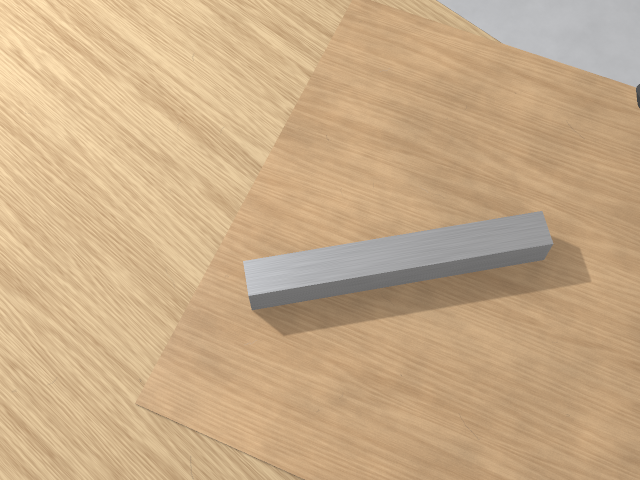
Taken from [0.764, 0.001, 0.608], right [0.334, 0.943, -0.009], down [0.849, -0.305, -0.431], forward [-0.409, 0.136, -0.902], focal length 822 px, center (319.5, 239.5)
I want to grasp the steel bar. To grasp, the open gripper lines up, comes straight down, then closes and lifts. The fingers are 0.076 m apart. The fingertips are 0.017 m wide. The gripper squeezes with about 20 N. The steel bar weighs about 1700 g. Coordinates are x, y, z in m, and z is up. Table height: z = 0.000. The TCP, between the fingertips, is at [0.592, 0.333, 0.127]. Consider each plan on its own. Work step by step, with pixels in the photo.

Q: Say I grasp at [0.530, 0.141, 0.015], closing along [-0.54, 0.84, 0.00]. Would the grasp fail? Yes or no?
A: Open fingertips: [365, 293] and [421, 223]
Their height above the table: 0.015 m
Way in: clear.
The fingers overlap it by 0.015 m from their tips.
They meet a corner or a slope.
That's too steep for friction to hold.
Answer: Yes

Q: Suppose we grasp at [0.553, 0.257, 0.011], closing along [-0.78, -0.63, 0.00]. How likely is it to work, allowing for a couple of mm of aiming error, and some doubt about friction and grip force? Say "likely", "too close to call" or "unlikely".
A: Open fingertips: [496, 217] and [582, 262]
Their height above the table: 0.011 m
Way in: clear.
The fingers overlap it by 0.019 m from their tips.
They meet a corner or a slope.
That's too steep for friction to hold.
Answer: unlikely
